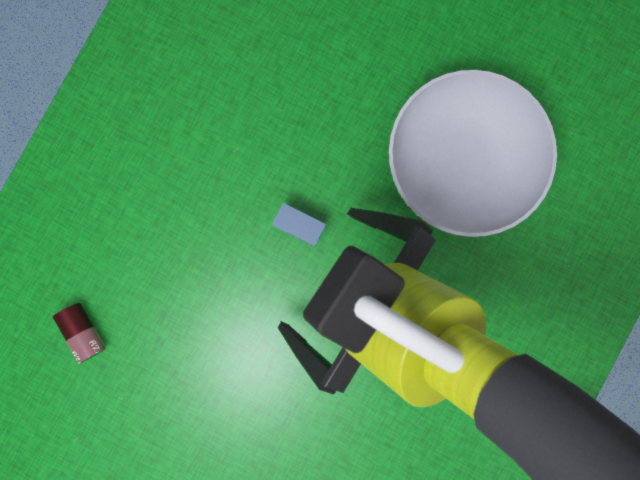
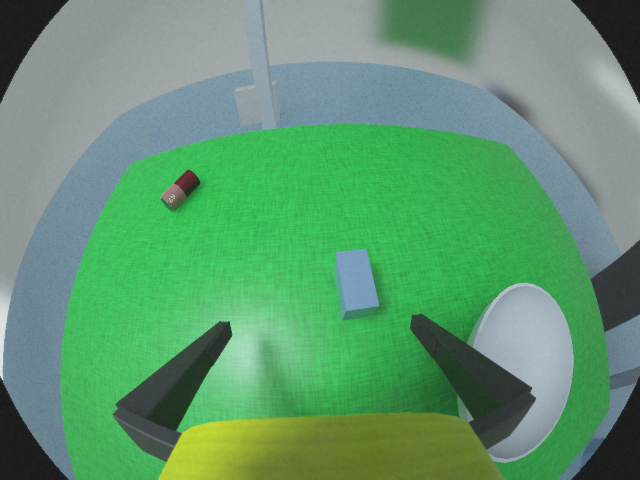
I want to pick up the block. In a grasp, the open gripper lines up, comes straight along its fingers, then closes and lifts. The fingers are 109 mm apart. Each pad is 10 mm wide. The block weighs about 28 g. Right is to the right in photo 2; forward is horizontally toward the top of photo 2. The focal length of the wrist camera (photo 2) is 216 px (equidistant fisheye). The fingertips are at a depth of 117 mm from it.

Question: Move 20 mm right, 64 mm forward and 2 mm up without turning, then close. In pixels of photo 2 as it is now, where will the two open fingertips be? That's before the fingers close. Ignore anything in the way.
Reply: [272, 237] and [421, 232]

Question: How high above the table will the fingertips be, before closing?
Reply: 42 mm

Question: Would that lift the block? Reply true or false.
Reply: false
